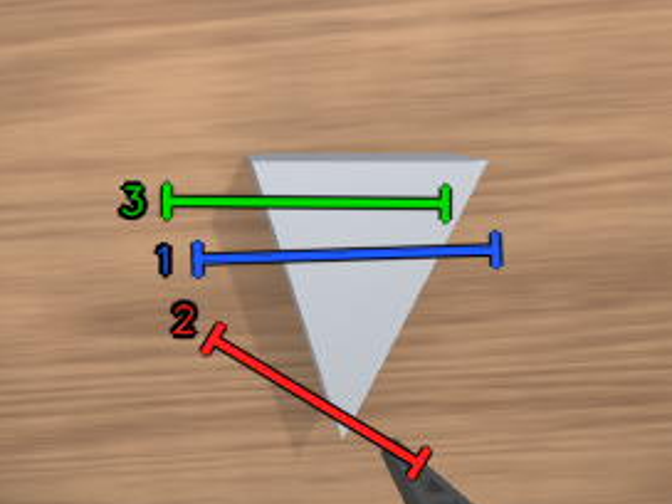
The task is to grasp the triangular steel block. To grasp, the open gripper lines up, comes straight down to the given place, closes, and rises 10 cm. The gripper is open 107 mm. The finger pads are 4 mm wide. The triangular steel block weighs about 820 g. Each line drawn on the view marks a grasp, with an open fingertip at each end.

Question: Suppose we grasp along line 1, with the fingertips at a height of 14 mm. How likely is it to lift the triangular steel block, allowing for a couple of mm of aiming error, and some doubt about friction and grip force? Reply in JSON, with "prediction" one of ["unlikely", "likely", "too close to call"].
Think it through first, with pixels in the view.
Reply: Open fingertips: (197, 259) and (495, 249)
Way in: clear.
The fingers overlap it by 13 mm from their tips.
Width at the pads: 51 mm
Once gripped, the pads press on it about 20° from head-on.
Weight: about 820 g
Center of mass: (349, 254), 0 mm horizontally from the middle of where it's gripped
The pads can hold that.
Answer: {"prediction": "likely"}
